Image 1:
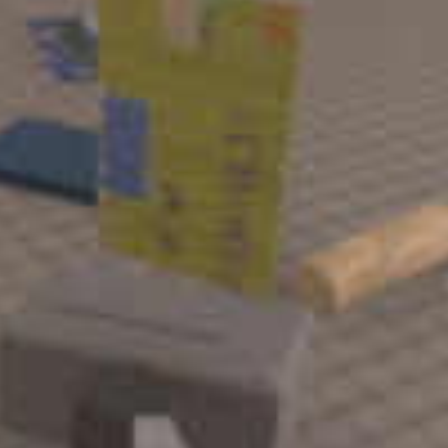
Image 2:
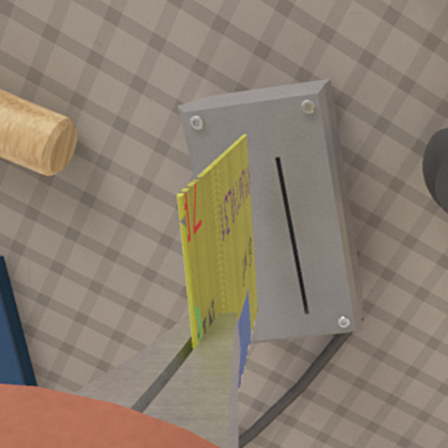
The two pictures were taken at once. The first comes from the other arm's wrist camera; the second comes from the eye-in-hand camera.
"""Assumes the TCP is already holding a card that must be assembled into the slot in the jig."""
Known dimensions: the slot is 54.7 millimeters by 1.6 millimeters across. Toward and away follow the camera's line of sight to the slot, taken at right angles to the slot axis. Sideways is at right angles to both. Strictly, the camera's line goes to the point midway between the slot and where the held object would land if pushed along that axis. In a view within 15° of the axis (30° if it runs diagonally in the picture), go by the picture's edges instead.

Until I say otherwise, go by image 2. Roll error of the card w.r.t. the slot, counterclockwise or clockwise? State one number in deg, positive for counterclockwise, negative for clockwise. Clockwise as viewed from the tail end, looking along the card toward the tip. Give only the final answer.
-8
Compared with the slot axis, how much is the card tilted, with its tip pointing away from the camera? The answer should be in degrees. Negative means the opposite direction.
5
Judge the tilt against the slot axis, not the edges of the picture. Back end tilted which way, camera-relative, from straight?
Toward the camera.
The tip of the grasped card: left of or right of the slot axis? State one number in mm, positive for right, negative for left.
-13.4
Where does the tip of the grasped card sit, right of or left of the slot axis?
left
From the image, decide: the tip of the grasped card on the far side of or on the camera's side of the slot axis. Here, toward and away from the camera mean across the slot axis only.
camera's side
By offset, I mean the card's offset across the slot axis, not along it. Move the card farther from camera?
Yes
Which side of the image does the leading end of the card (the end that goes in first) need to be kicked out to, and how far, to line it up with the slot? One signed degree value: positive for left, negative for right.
-3°
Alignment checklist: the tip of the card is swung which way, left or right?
left
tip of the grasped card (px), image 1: (183, 273)
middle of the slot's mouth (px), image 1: (138, 323)
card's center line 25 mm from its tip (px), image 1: (187, 200)
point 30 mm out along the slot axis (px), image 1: (140, 232)
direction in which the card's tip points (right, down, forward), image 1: [-0.02, 0.79, 0.62]
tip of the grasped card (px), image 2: (251, 226)
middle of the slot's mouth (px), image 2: (293, 239)
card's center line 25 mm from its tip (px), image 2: (241, 250)
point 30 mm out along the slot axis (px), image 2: (280, 273)
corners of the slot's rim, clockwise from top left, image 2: (275, 159), (280, 159), (309, 311), (304, 312)
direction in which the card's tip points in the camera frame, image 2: [-0.09, -0.31, 0.95]
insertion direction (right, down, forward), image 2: [0.00, -0.35, 0.94]
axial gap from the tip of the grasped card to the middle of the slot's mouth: 13.7 mm
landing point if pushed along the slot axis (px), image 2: (259, 213)
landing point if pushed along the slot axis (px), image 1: (181, 314)
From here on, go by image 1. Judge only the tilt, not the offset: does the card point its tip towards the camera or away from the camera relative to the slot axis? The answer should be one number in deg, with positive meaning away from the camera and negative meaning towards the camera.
6
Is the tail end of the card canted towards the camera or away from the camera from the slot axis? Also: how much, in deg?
towards, 6°
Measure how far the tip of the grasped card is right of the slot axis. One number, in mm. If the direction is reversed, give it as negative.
12.5
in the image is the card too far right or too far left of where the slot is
too far right
